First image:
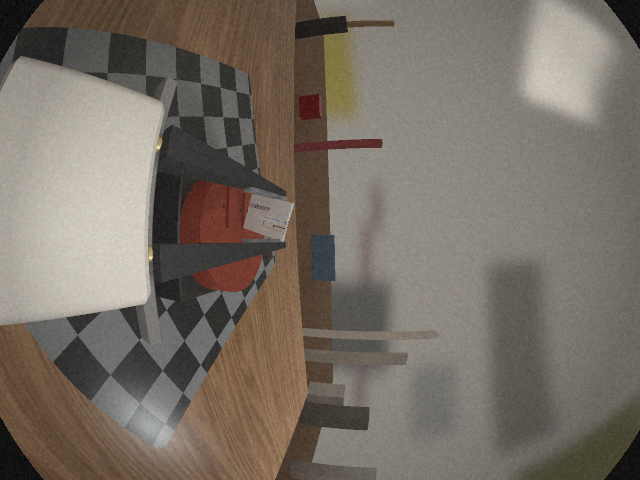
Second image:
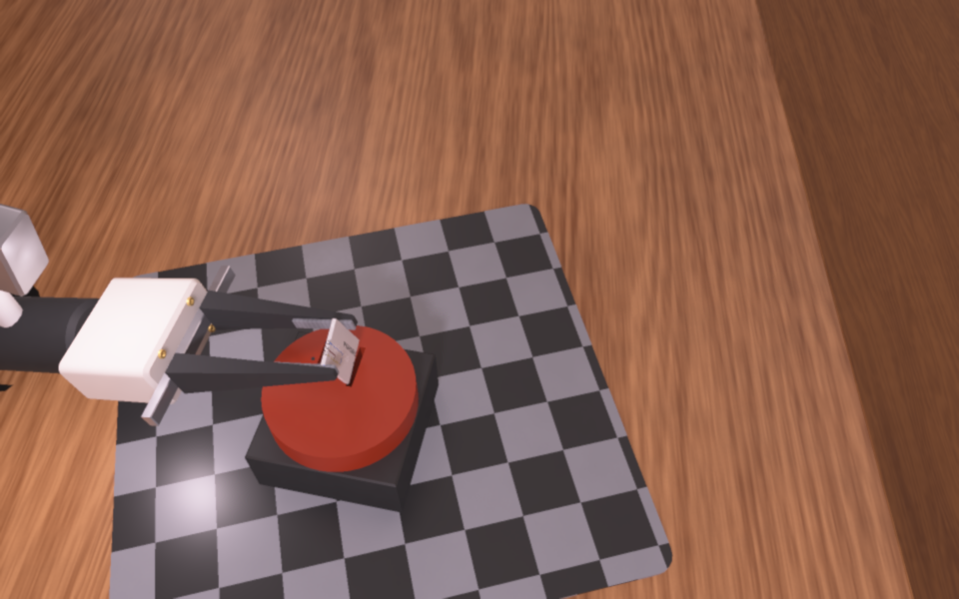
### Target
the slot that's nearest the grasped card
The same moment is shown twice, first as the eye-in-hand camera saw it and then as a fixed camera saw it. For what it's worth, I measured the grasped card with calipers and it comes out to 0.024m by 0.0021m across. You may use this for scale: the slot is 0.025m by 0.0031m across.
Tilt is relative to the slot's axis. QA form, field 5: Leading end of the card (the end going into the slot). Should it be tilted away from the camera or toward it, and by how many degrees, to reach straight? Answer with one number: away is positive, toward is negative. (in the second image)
-10.3°

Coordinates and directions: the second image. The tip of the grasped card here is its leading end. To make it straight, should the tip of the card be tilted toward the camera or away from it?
The tip should be tilted 10.3° toward the camera.

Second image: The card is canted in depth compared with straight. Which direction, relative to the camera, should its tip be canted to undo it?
Toward the camera

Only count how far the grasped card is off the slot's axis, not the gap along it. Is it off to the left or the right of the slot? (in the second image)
left

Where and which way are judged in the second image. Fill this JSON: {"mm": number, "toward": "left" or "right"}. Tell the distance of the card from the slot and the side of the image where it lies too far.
{"mm": 1, "toward": "left"}

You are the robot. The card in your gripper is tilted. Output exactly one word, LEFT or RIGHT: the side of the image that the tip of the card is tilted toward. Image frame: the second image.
RIGHT

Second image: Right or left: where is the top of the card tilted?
left
